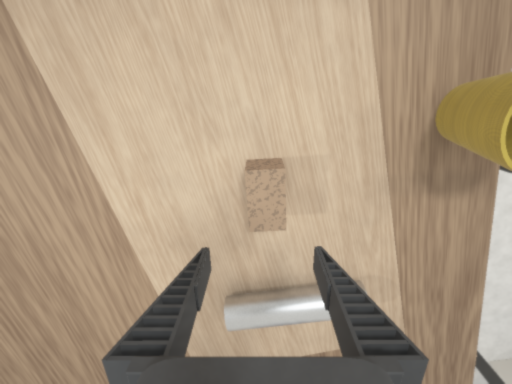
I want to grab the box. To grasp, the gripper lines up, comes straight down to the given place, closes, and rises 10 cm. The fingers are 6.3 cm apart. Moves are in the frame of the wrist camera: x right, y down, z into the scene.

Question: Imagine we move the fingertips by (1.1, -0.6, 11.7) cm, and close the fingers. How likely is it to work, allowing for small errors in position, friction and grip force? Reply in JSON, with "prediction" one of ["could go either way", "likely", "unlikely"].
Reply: {"prediction": "could go either way"}
